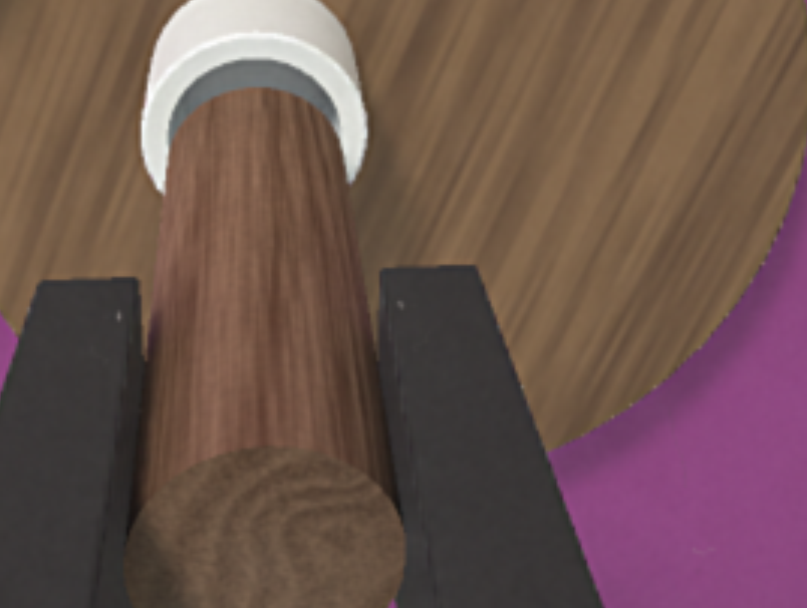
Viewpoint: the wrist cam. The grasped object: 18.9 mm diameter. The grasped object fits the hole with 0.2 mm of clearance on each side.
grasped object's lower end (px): [256, 168]
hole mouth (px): [254, 138]
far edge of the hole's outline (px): [256, 214]
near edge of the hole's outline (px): [253, 58]
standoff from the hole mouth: 7.2 mm
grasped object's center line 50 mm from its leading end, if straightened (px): [261, 507]
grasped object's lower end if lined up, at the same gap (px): [255, 168]
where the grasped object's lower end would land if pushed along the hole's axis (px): [255, 137]

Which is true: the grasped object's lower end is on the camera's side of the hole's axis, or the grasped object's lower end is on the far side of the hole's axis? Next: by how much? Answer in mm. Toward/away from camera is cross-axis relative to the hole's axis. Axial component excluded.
camera's side, 0.1 mm

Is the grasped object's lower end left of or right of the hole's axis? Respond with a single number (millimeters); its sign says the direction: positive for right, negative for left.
0.1

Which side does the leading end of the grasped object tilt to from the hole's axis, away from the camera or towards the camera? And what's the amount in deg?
0°
